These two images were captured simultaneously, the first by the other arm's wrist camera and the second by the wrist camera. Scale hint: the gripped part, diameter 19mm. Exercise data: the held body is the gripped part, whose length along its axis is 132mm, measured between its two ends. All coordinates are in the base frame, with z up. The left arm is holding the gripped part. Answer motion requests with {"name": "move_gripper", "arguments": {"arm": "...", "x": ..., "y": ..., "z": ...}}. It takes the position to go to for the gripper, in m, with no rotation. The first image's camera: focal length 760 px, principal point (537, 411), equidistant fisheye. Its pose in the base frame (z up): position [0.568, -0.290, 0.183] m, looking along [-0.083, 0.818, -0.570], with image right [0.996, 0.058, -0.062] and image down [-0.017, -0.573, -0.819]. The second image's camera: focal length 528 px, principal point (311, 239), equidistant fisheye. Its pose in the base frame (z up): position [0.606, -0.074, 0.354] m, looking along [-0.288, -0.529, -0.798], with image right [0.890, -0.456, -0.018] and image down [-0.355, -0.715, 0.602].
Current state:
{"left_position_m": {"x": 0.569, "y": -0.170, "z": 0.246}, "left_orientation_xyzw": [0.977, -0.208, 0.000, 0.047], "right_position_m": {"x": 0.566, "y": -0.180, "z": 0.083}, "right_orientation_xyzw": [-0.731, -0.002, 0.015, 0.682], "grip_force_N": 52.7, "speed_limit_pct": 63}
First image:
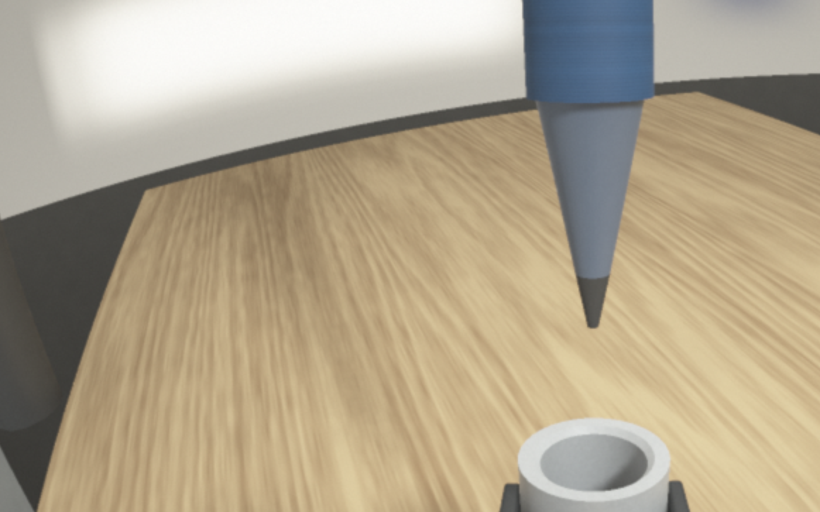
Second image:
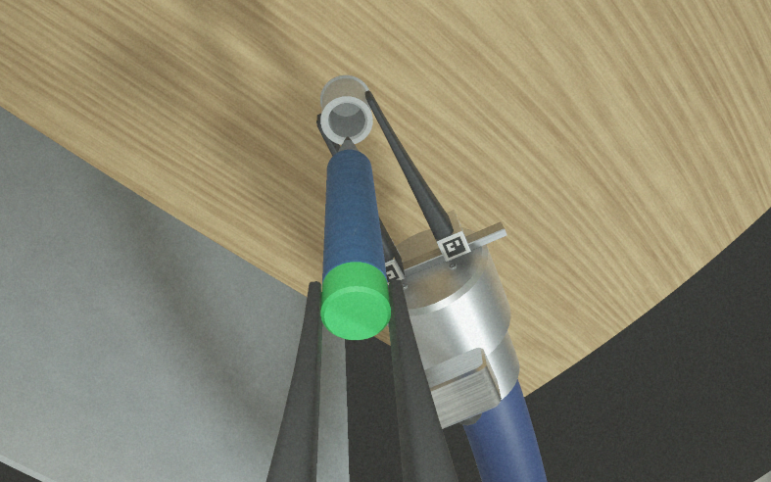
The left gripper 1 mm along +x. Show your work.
Now at {"x": 0.569, "y": -0.170, "z": 0.246}
Move by {"x": 0.001, "y": 0.000, "z": 0.000}
x: 0.569 + 0.001 = 0.570
y: -0.170 + 0.000 = -0.170
z: 0.246 + 0.000 = 0.246
Answer: {"name": "move_gripper", "arguments": {"arm": "left", "x": 0.570, "y": -0.170, "z": 0.246}}
